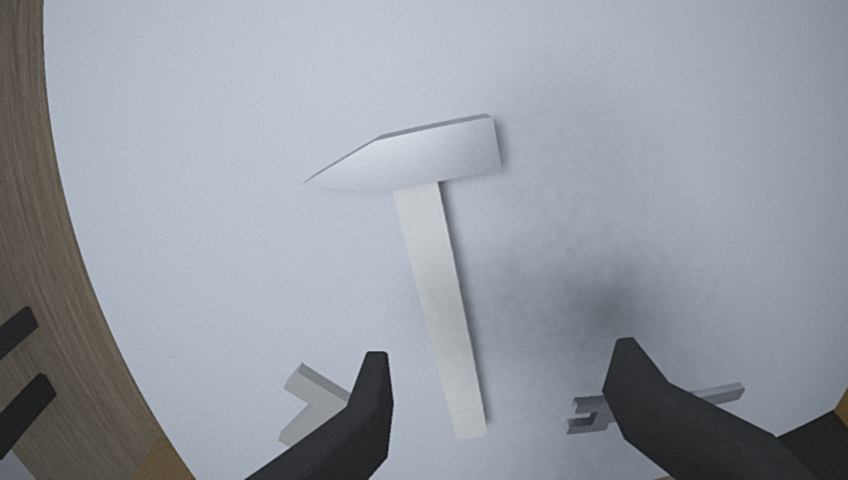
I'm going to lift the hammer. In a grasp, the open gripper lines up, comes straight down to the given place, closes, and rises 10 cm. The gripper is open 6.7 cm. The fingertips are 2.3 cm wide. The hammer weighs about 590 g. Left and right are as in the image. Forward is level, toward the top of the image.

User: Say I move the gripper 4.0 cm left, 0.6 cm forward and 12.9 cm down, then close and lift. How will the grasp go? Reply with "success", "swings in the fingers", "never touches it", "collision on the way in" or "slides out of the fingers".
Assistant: success
